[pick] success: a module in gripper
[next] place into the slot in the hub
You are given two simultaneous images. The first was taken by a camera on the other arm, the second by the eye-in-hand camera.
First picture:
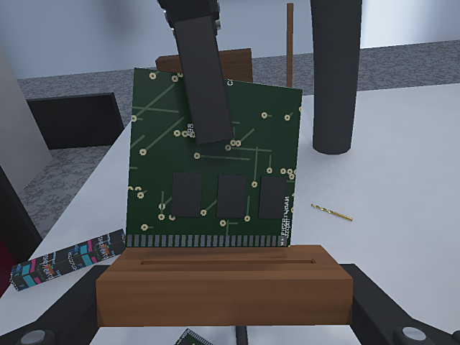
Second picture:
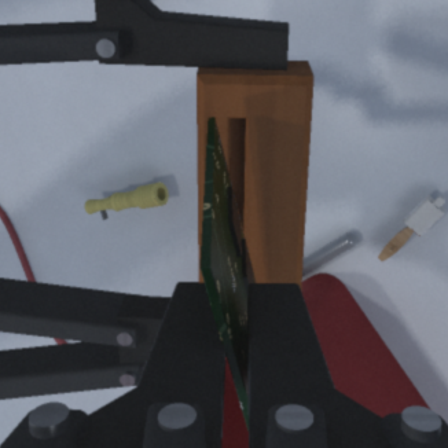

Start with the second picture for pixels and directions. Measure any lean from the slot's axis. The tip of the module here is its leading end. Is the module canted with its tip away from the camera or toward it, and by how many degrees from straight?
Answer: Tip toward the camera, 4°

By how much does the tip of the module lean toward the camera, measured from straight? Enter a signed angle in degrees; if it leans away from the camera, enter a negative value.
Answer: 4°

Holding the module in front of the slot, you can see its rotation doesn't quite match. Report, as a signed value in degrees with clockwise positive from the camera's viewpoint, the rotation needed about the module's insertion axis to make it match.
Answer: +13 degrees

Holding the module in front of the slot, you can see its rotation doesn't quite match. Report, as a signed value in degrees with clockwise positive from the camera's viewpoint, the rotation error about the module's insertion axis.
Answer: -13 degrees

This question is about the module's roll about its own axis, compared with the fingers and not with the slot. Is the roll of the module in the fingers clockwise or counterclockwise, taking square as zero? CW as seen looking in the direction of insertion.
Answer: counterclockwise

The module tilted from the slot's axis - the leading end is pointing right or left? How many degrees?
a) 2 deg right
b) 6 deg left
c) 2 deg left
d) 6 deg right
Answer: c

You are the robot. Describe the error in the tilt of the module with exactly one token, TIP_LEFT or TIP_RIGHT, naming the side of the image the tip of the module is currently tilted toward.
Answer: TIP_LEFT

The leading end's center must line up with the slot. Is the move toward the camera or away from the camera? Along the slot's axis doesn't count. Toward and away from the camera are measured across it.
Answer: away

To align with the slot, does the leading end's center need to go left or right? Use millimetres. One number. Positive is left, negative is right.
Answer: 0

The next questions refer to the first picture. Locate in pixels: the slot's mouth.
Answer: (227, 260)

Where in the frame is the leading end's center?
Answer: (212, 246)

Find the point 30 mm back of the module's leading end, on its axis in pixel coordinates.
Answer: (218, 153)

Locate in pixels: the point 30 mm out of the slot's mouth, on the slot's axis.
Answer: (227, 168)

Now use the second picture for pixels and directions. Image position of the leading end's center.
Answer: (236, 214)

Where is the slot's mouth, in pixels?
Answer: (236, 221)

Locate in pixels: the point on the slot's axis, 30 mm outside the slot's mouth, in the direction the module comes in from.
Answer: (234, 295)

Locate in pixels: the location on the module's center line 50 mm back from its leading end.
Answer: (242, 381)

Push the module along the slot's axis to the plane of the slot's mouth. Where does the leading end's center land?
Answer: (236, 204)

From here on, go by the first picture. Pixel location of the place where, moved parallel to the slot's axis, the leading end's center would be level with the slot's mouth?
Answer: (212, 261)

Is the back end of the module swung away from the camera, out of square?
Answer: Yes

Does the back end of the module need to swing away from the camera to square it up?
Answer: No

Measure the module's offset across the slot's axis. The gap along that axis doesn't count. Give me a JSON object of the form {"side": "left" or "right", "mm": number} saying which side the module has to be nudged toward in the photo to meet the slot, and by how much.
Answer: {"side": "right", "mm": 5}

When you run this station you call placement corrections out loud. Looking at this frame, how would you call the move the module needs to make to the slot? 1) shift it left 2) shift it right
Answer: 2
